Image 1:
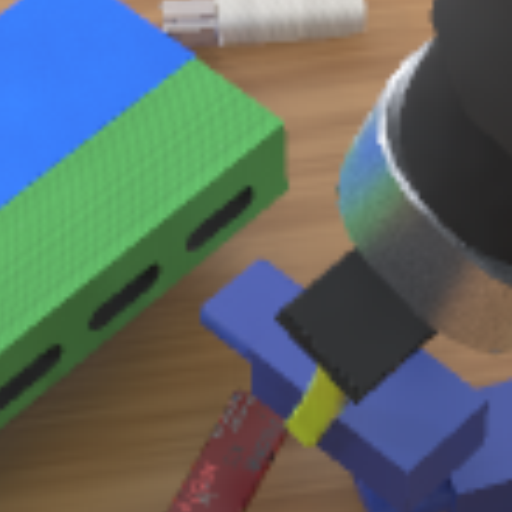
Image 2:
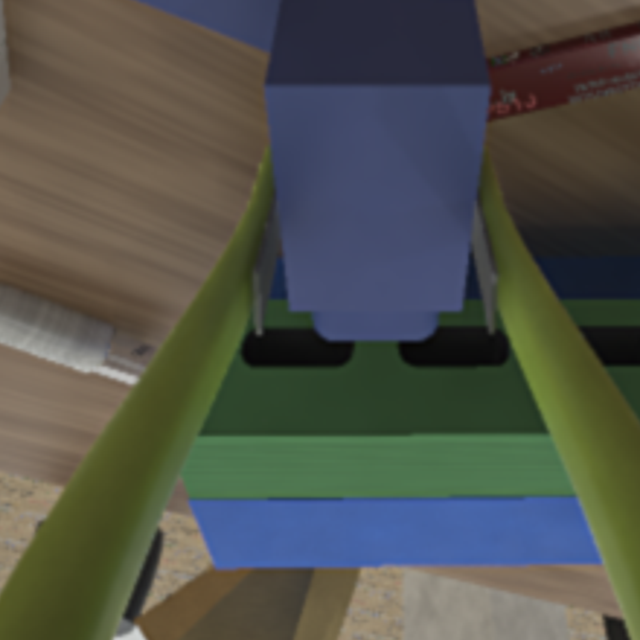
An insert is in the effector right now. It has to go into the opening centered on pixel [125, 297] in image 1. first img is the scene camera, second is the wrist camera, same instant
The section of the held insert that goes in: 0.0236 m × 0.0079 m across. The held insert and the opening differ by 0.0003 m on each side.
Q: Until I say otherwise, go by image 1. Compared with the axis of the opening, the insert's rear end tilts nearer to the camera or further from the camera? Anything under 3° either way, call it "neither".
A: neither

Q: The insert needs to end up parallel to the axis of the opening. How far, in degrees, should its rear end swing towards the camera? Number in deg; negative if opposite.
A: +1

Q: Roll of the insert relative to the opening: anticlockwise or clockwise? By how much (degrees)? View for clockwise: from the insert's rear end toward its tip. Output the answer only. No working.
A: 0°

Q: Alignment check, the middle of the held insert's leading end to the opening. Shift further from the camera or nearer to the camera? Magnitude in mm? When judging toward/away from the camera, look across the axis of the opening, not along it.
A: Nearer, 2.8 mm

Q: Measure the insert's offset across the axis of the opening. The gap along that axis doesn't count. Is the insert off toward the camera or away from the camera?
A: away from the camera

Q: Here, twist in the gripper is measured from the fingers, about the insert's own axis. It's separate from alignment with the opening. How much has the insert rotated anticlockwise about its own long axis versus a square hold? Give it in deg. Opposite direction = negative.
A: 0

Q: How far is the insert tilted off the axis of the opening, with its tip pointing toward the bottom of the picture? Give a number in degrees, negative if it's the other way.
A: -1

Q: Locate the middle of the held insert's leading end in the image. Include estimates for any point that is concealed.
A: (232, 290)

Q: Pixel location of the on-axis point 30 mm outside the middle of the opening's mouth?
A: (211, 364)

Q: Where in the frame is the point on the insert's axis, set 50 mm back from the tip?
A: (382, 408)

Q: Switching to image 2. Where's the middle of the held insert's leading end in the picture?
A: (375, 320)

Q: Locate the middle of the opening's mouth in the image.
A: (454, 346)

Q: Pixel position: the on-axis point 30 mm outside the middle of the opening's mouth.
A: (464, 267)

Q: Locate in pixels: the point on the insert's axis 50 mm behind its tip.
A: (377, 139)

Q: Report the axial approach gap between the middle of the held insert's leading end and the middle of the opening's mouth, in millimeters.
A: 20.7 mm

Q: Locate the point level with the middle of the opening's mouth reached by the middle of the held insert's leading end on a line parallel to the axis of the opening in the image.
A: (375, 372)

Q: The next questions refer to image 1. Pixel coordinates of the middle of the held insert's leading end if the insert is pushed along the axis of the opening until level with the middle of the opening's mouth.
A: (172, 245)

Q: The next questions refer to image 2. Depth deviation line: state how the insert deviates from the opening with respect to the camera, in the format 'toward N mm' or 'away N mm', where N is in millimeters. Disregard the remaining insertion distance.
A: toward 7.0 mm

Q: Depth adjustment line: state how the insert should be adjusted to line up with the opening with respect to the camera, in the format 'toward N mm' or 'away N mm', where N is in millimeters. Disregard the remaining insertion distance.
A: away 7.0 mm
